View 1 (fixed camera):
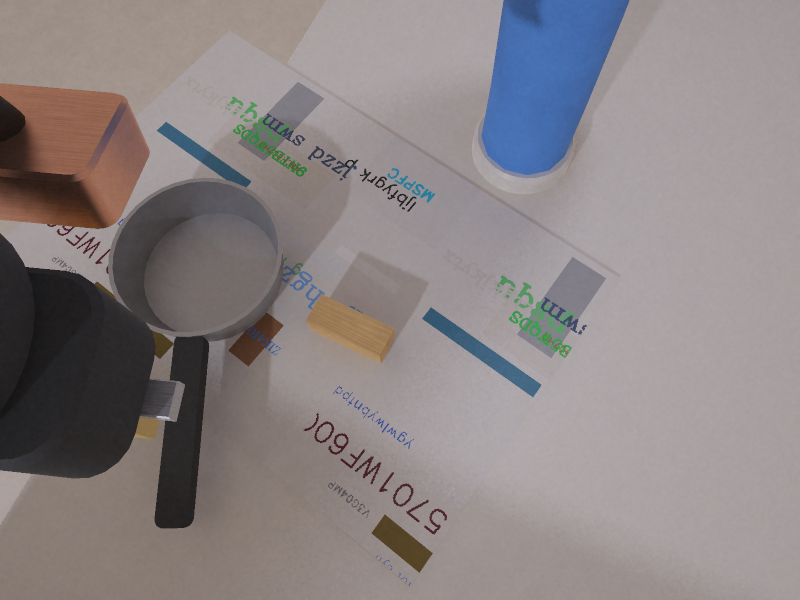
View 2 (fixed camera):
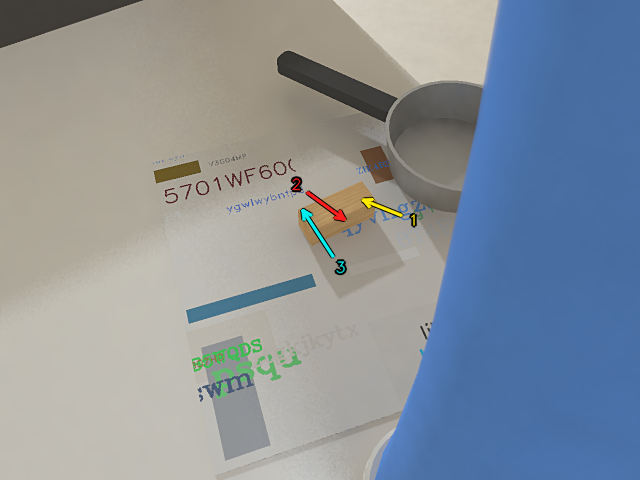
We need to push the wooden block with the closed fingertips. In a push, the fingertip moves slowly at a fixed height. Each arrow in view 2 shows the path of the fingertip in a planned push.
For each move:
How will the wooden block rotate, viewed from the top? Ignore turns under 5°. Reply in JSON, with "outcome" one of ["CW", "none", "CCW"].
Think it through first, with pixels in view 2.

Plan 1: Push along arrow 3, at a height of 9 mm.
Center of mass: [336, 213]
Path: [332, 256] to [303, 210]
Looking along the push, its line passes 24 mm left of the center of mass.
Pushing on the left turns it clockwise.
Answer: {"outcome": "CW"}
